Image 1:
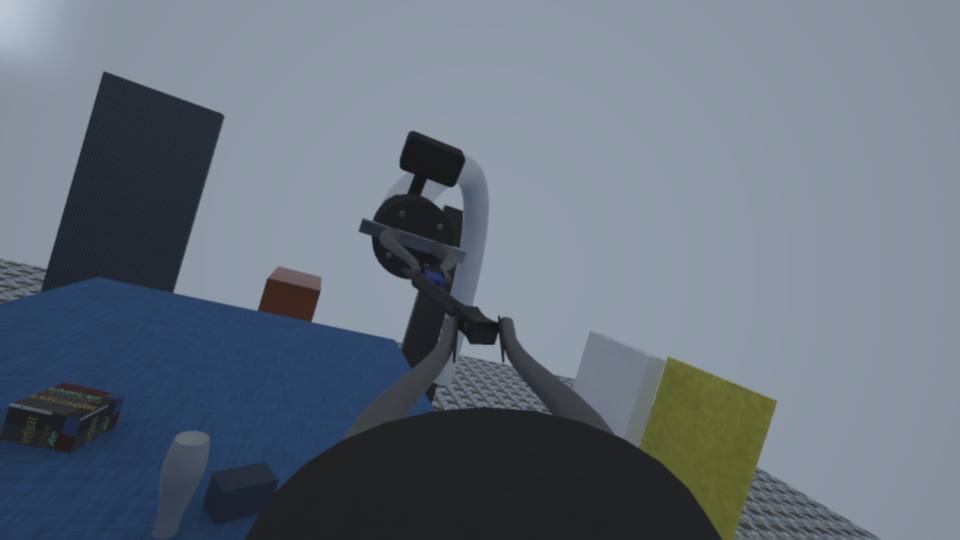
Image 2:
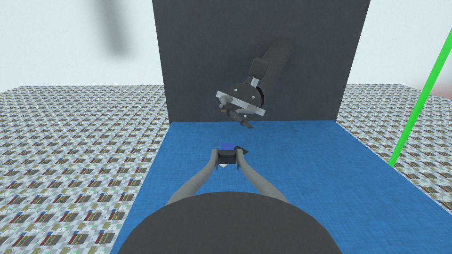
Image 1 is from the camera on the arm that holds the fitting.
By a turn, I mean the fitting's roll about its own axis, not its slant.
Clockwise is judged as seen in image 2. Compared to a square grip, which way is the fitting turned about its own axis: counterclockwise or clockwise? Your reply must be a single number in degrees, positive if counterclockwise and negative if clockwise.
+19

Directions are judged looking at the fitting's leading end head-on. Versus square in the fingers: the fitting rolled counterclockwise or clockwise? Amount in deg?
19° counterclockwise

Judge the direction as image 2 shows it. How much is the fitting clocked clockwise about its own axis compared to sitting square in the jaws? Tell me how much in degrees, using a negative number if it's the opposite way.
-19
